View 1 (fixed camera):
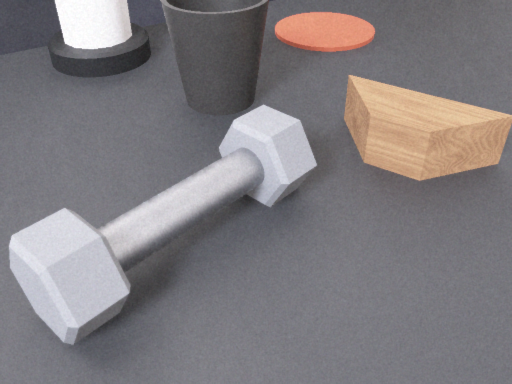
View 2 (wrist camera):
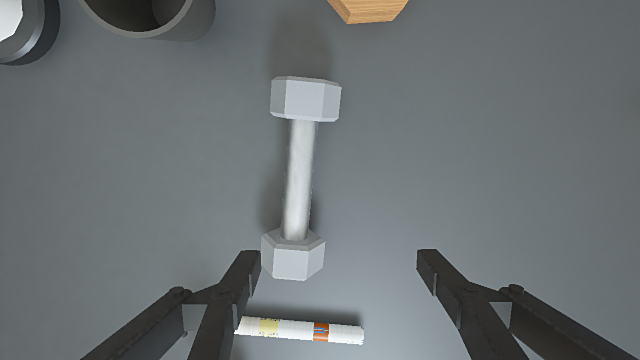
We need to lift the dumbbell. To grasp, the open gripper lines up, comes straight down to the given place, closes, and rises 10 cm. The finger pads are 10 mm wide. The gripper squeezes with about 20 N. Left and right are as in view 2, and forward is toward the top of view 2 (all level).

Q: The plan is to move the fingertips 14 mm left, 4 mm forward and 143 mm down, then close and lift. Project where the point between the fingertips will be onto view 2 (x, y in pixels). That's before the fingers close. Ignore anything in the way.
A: (311, 182)

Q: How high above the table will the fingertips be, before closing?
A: 23 mm

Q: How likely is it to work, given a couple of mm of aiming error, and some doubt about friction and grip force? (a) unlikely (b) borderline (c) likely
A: c

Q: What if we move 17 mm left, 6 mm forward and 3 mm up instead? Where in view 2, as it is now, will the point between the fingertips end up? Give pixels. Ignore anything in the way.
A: (299, 250)

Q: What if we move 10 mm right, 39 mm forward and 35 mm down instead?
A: (354, 160)

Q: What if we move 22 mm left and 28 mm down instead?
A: (293, 237)

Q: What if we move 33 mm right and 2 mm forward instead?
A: (412, 255)
